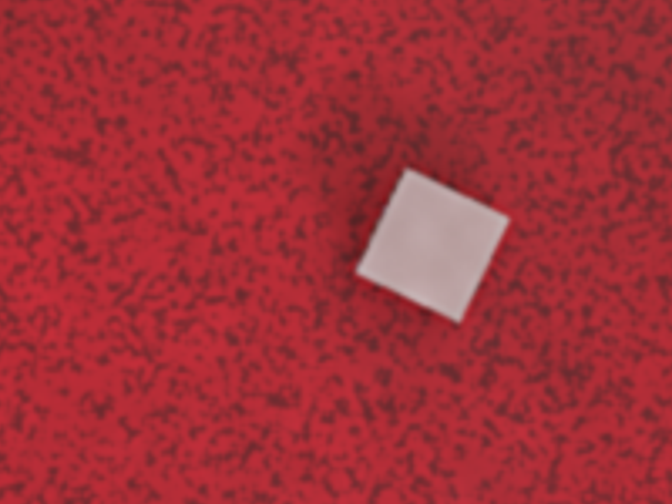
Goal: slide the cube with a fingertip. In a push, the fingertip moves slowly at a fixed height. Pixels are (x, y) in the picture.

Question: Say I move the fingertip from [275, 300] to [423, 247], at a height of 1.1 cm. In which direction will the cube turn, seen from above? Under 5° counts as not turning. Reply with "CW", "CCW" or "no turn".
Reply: no turn
